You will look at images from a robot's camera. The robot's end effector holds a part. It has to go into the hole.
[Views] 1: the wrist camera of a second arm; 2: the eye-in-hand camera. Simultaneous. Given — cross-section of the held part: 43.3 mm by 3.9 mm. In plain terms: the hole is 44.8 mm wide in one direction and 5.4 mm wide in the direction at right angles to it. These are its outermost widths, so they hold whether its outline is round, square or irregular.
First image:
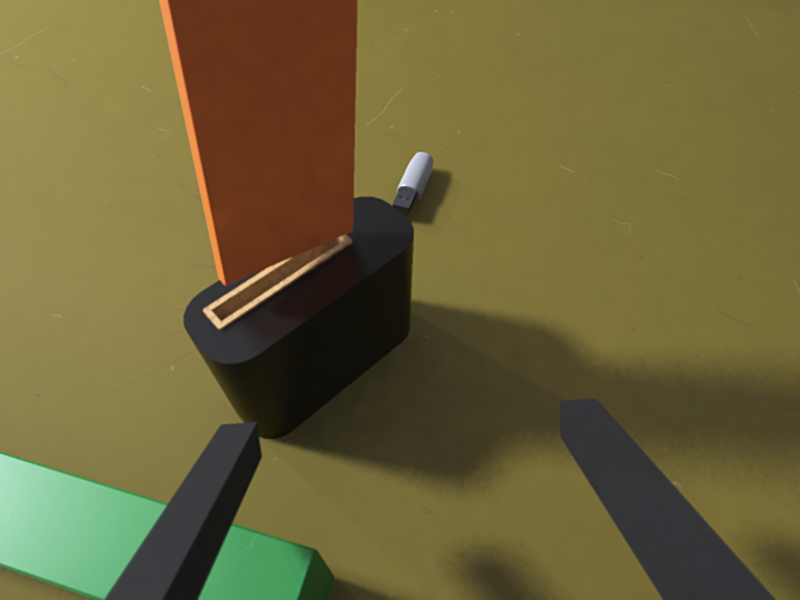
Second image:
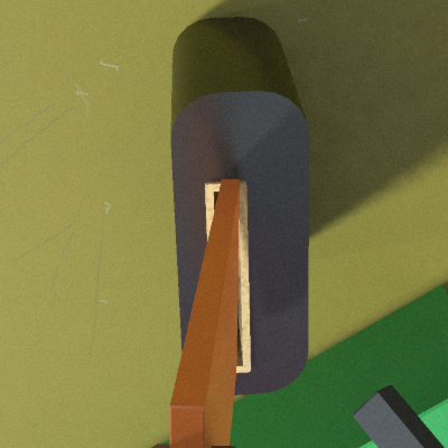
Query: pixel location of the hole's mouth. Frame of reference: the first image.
(281, 273)

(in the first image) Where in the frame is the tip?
(290, 253)

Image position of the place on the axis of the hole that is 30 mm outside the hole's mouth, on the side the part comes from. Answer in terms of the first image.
(259, 199)

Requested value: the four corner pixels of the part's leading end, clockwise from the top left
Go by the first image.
(218, 279), (345, 225), (353, 231), (225, 286)

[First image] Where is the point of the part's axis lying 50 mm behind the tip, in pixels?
(276, 82)

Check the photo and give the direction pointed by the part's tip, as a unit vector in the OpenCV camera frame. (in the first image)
[-0.08, 0.72, 0.69]

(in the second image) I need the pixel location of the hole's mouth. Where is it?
(228, 282)

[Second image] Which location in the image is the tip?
(229, 276)

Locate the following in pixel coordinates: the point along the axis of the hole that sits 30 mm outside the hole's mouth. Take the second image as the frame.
(236, 363)

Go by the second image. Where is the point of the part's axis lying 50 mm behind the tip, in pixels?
(213, 384)

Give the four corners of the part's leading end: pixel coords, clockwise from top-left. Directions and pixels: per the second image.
(221, 178), (240, 179), (236, 371), (218, 370)

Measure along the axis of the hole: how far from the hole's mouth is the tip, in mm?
5 mm

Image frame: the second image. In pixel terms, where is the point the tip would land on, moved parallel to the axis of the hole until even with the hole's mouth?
(228, 264)

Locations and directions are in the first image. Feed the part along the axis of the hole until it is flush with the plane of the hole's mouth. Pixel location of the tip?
(293, 265)

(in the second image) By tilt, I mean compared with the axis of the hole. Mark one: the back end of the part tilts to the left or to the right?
left

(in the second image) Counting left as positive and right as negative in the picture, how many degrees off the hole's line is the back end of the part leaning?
5°

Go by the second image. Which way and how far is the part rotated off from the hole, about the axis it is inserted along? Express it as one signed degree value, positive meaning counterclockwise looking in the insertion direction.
-2°

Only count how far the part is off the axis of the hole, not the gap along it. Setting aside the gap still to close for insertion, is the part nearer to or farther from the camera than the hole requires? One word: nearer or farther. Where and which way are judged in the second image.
nearer

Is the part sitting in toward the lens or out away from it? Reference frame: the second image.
in

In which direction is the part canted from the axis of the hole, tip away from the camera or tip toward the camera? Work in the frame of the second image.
away

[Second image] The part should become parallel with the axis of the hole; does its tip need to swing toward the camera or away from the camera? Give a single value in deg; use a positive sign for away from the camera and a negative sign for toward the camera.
-11

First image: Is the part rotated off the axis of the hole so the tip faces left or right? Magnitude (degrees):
left, 7 degrees

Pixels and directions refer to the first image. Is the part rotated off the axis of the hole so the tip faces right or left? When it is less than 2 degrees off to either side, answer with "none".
left

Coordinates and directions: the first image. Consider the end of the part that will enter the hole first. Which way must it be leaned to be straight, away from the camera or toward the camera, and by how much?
Away from the camera, 9°

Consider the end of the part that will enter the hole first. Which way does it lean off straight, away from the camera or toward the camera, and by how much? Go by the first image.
Toward the camera, 9°
